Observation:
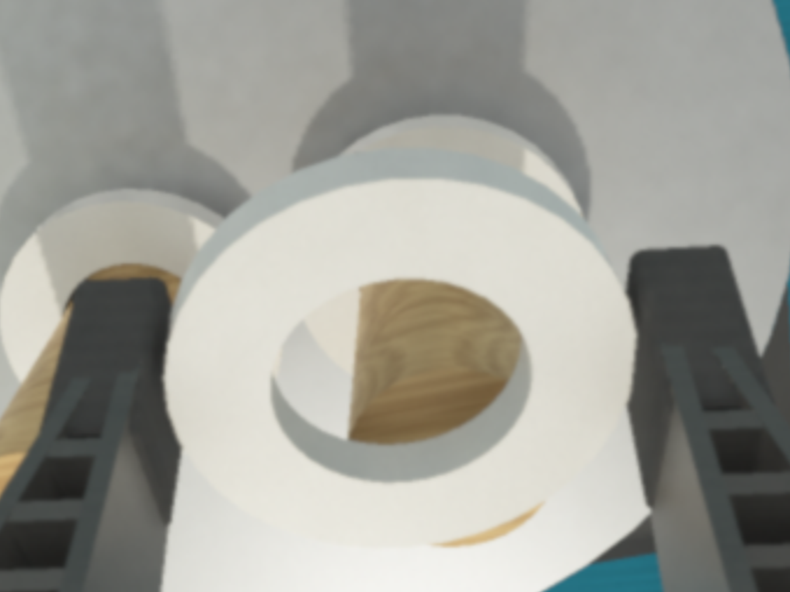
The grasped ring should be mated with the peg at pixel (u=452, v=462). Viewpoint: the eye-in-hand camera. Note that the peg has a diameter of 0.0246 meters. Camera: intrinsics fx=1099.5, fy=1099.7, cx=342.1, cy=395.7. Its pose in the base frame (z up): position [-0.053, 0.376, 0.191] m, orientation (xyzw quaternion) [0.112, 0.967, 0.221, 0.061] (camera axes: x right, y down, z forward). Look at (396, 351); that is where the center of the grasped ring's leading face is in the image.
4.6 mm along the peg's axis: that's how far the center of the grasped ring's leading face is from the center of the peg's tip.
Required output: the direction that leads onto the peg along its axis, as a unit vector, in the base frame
[0.00, -0.07, -1.00]

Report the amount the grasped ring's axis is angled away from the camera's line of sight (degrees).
38°

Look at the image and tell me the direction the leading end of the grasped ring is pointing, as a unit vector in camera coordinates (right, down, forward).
[-0.05, -0.64, 0.77]

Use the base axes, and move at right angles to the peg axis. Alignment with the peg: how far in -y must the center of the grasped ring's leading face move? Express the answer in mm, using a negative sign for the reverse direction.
-18

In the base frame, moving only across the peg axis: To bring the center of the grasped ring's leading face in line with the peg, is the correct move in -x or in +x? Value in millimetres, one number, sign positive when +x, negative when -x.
-2

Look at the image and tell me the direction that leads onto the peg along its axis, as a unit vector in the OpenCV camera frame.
[0.05, -0.50, 0.86]

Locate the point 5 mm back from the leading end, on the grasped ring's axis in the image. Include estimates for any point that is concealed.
(400, 381)

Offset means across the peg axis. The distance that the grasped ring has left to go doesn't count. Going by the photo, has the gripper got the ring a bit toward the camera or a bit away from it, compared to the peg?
A bit toward the camera, 17 mm.

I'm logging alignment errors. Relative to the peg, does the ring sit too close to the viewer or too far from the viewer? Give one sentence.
It sits too close to the viewer.

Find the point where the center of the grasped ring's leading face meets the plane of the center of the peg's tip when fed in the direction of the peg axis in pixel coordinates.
(396, 331)

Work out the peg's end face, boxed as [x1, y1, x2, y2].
[346, 369, 559, 547]

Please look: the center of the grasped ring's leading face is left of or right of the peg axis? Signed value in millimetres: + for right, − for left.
-6

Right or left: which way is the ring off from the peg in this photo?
It's off to the left.

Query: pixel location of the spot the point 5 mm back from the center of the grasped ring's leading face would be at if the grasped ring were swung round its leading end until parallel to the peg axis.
(395, 374)

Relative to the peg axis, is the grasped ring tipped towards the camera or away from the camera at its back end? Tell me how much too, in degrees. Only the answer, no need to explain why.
Away, 10°

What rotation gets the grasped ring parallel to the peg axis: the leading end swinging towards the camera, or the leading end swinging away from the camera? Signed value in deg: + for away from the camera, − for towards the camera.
10

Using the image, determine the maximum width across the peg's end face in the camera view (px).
214 px

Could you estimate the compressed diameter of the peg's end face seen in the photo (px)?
177 px

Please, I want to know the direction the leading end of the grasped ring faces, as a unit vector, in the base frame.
[0.06, -0.25, -0.97]

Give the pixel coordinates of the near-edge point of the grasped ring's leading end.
(390, 146)

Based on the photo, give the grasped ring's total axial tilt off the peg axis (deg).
11°
